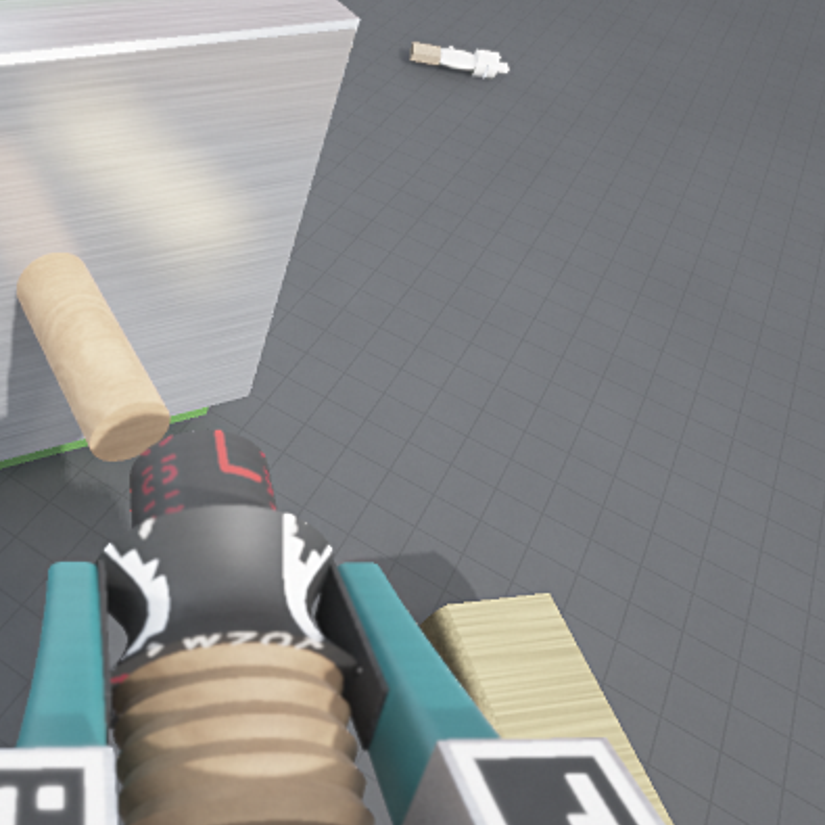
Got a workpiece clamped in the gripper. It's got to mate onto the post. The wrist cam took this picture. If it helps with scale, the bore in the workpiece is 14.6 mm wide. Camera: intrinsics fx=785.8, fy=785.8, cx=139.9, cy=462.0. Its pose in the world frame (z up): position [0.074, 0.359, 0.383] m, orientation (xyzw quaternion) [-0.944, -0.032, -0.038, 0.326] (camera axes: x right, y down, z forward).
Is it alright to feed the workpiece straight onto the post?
No. Tilt the workpiece's back end 17.4 deg right and 10.9 deg farther from the camera, pivoting on its leading end. Move the workpiece 6.1 mm left and 3.1 mm farther from the camera. Then push it straight on.
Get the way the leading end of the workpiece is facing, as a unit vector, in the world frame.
[-0.08, 1.00, -0.05]
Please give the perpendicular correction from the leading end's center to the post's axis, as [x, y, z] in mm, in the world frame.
[-4.0, -1.9, -5.3]
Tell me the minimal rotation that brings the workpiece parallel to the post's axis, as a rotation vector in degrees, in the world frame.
[2, 1, 20]
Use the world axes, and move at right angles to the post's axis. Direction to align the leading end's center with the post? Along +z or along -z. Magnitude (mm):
5.3 mm -z
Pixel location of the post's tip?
[130, 432]
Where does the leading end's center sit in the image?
[198, 475]
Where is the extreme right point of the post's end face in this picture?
[168, 411]
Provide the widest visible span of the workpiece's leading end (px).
139
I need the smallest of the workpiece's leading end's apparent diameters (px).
87
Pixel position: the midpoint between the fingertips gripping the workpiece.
[213, 589]
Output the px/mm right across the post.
6.1
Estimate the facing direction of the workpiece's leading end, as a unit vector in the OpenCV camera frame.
[-0.05, -0.76, 0.65]
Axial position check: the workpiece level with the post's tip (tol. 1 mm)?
no
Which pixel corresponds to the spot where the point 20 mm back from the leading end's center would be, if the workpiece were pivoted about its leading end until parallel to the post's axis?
[260, 585]
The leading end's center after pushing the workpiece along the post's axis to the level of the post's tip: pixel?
[158, 404]
